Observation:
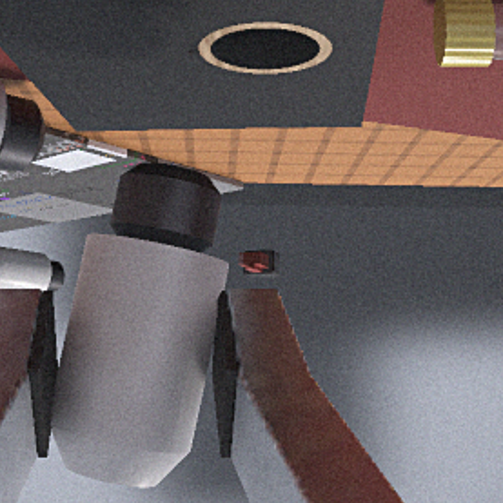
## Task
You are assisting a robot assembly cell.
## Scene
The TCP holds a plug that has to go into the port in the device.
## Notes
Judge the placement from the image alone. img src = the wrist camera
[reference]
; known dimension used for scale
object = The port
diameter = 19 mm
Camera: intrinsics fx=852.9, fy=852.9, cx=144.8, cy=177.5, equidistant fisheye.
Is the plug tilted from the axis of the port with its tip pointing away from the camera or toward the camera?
Toward
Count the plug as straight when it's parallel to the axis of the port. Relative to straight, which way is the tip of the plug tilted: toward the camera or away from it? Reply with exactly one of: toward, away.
toward
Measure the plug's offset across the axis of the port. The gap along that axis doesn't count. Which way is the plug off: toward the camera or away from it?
Away from the camera, 8.6 mm.
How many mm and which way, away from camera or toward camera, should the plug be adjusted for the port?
8.6 mm toward the camera.
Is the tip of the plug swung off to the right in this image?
Yes.
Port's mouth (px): [265, 49]
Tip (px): [174, 172]
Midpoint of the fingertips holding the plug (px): [134, 333]
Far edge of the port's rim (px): [262, 69]
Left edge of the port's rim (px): [210, 48]
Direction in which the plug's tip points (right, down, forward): [0.21, -0.96, 0.17]
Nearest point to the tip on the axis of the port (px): [265, 161]
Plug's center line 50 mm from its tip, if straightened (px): [165, 462]
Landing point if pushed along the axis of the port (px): [177, 66]
